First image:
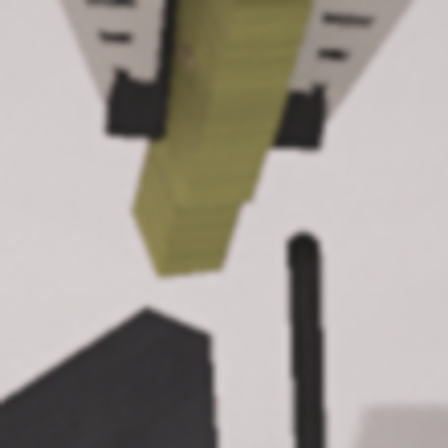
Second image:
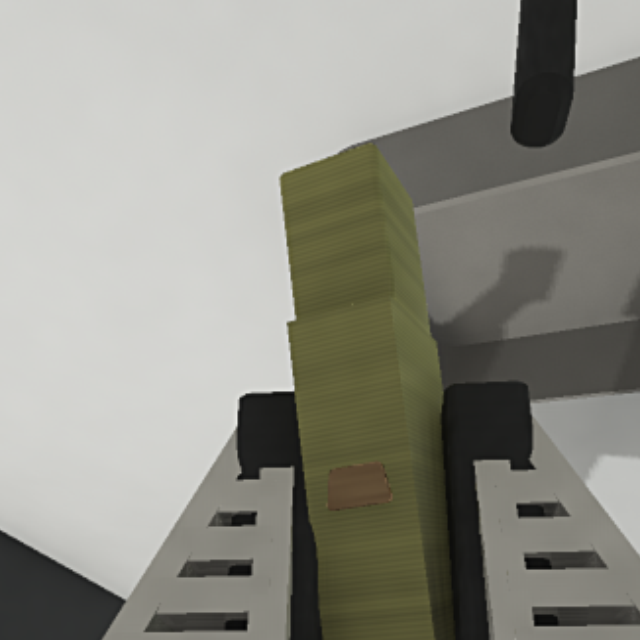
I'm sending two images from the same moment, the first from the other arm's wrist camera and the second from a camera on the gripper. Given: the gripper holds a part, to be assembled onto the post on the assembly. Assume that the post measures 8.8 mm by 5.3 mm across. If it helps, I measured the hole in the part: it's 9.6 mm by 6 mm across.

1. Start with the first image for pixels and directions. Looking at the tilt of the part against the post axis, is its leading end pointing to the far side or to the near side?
Far side
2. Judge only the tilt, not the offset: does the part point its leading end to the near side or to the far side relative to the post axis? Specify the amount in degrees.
17 deg to the far side
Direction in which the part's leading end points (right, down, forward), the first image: [-0.23, 0.71, 0.66]
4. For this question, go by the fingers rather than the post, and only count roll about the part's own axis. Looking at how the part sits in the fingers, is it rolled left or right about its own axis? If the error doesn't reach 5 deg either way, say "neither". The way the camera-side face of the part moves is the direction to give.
Right
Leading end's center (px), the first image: (176,241)
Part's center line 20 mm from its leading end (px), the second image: (371,369)
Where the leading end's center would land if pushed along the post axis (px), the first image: (178,268)
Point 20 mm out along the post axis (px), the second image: (530,286)
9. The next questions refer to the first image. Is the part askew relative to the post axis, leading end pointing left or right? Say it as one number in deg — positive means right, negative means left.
-14
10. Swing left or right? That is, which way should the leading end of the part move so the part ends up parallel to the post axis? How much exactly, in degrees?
14 deg right
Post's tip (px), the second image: (540,120)
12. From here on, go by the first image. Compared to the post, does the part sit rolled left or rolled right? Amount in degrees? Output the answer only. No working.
18 deg right
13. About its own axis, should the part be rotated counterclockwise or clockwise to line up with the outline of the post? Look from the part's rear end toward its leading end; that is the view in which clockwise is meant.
Clockwise
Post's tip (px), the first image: (303,241)
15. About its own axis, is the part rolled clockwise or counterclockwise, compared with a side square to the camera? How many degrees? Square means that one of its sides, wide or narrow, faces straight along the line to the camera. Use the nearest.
29 deg counterclockwise
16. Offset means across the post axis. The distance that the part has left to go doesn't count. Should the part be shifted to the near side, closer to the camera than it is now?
No
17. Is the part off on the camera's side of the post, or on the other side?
the camera's side
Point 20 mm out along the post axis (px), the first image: (299,119)
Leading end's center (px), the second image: (348,187)
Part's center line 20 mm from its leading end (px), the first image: (203,141)
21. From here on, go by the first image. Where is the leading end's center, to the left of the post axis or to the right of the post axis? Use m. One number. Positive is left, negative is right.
0.018
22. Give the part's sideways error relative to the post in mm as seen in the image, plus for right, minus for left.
-18 mm
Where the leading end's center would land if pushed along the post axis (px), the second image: (354,155)
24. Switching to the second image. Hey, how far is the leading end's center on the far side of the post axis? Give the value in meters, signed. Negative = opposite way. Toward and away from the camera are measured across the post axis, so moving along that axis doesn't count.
0.006
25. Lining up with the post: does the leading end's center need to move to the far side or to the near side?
Near side
